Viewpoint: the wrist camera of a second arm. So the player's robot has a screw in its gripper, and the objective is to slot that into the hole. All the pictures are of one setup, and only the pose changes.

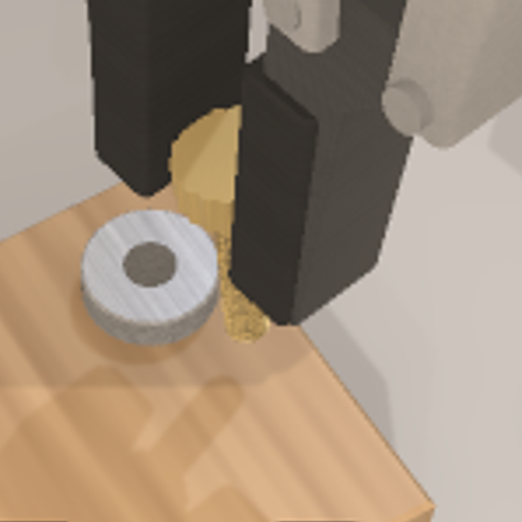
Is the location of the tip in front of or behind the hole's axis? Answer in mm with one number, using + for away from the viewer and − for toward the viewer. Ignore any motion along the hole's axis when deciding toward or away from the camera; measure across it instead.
-11
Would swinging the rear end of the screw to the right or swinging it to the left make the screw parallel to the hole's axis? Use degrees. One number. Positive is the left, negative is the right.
-6
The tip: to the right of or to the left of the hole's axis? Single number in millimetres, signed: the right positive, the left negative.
13
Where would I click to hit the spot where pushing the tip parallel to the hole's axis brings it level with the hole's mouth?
(245,338)

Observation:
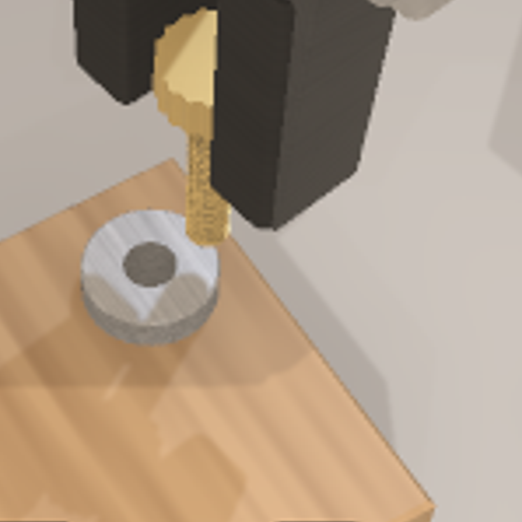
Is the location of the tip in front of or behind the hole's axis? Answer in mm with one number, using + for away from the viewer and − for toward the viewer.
1
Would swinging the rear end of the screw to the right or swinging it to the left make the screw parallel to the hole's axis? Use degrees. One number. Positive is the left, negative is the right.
0
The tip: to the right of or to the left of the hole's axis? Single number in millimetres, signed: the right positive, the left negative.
7
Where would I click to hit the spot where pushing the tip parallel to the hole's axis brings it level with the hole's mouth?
(205,262)

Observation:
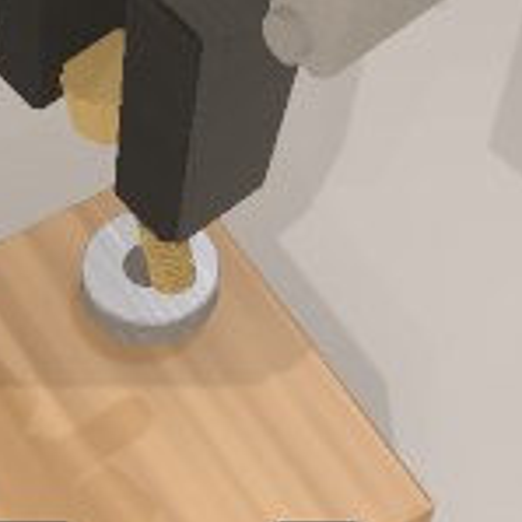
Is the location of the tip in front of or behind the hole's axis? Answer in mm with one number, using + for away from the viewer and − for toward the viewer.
-10
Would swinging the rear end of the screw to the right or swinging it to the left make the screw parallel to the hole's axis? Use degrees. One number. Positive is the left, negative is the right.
-11
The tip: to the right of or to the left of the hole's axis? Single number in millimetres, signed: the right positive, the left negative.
3
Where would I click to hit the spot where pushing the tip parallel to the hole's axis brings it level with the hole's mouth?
(173,328)

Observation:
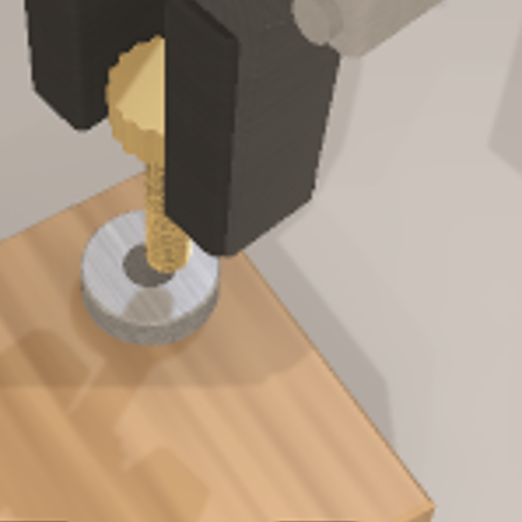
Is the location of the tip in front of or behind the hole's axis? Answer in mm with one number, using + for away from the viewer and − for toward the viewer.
-3
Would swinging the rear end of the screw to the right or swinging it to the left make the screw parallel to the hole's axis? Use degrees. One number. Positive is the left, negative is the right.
0
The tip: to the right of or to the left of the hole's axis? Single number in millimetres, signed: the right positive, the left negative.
2
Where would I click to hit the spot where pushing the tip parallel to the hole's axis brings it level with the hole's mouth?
(167,280)

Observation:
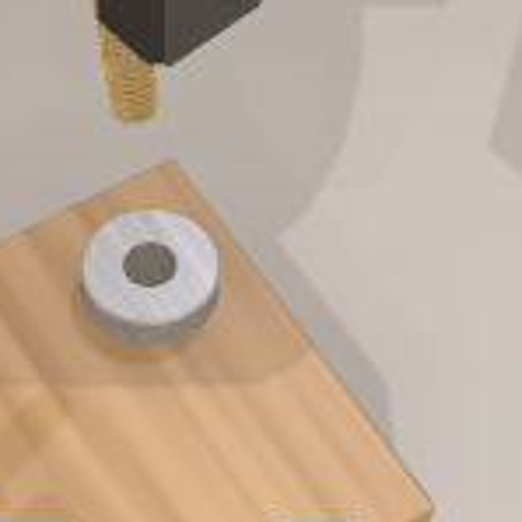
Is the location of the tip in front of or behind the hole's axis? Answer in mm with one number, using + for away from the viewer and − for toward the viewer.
2
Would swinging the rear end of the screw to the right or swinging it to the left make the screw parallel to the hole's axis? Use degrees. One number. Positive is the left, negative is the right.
-6
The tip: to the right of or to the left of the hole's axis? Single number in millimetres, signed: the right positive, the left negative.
-2
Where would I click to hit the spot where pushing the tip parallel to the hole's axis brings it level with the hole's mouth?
(137,250)

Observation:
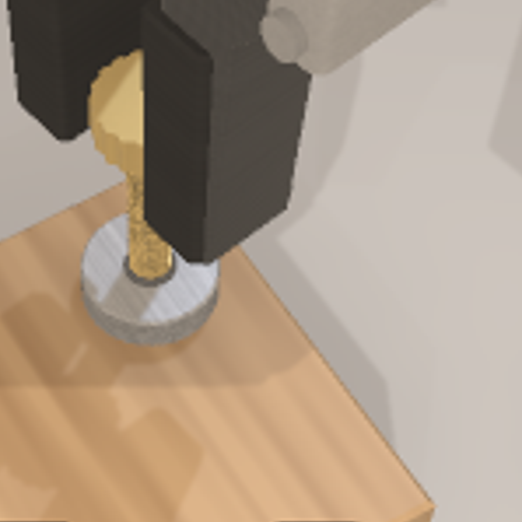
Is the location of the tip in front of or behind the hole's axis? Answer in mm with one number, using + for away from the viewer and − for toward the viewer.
0
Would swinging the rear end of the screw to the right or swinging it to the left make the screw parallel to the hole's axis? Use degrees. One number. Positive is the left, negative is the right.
0
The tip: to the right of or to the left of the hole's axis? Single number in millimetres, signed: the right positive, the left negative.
0
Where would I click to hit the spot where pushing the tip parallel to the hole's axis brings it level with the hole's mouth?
(150,264)

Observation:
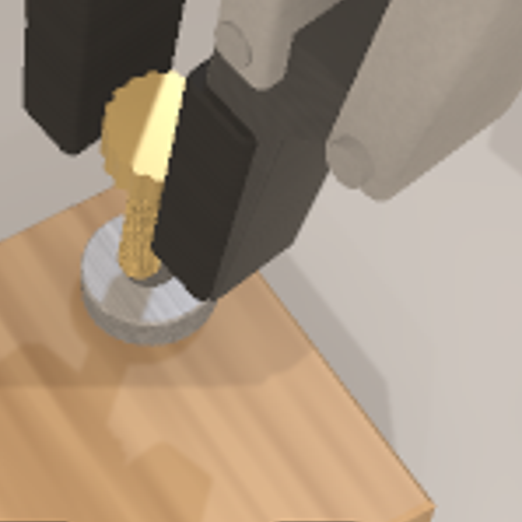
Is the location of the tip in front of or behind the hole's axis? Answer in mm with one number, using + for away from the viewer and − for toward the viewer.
-1
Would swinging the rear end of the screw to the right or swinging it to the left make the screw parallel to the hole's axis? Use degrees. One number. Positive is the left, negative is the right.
6
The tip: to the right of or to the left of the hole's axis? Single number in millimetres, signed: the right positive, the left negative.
-2
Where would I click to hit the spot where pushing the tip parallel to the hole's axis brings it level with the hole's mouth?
(139,273)

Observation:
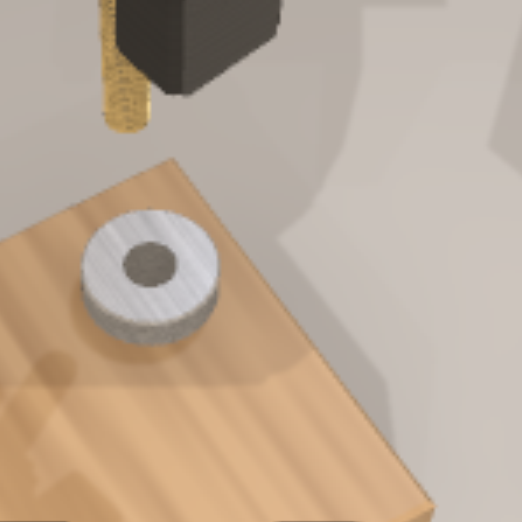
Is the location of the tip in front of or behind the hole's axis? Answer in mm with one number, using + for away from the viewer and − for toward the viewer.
5
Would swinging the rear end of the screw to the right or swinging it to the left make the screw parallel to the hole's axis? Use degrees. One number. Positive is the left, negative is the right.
0
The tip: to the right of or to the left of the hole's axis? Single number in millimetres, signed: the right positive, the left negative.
-3
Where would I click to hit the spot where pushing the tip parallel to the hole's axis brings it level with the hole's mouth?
(129,233)
